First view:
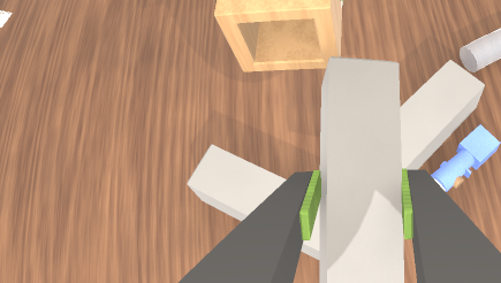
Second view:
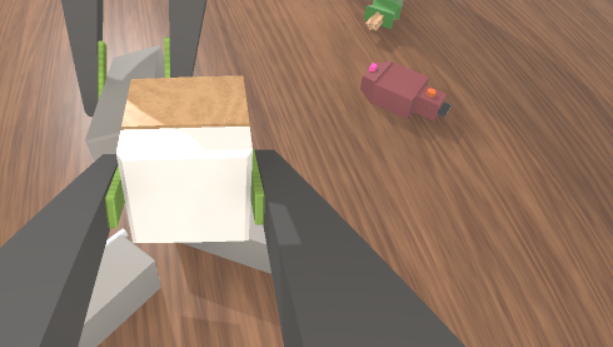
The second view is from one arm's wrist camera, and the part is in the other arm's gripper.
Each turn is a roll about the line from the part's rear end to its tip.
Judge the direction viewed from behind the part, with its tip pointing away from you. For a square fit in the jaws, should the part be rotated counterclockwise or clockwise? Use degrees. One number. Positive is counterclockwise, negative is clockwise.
13

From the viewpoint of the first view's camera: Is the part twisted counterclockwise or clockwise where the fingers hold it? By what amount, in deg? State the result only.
Clockwise, 13°

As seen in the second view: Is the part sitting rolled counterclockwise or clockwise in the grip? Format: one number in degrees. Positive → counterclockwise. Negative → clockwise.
13

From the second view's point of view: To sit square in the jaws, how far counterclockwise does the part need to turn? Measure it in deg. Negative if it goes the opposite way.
-13
